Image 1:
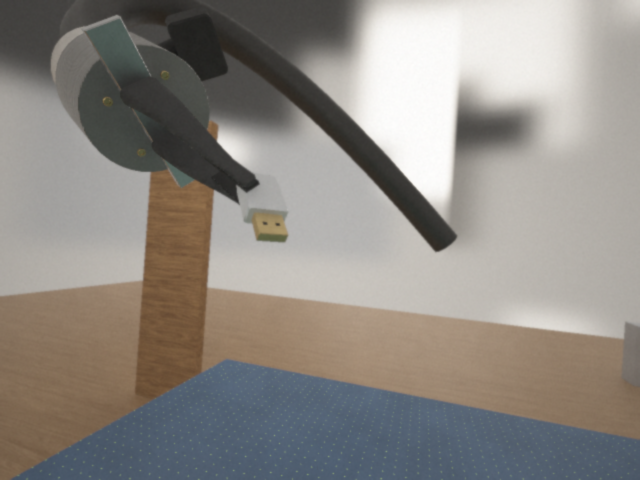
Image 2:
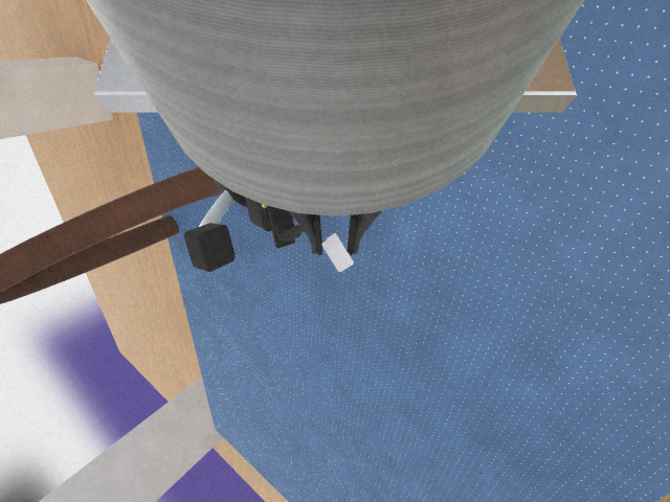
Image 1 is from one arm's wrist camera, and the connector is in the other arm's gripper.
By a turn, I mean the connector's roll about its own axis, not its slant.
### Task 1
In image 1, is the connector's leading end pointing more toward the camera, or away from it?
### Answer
Toward

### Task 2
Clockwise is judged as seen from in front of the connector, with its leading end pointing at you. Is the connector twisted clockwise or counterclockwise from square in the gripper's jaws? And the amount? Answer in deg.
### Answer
Clockwise, 32 degrees

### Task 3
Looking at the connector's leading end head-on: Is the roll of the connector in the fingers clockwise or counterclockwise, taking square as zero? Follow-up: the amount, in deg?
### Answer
Clockwise, 32 degrees
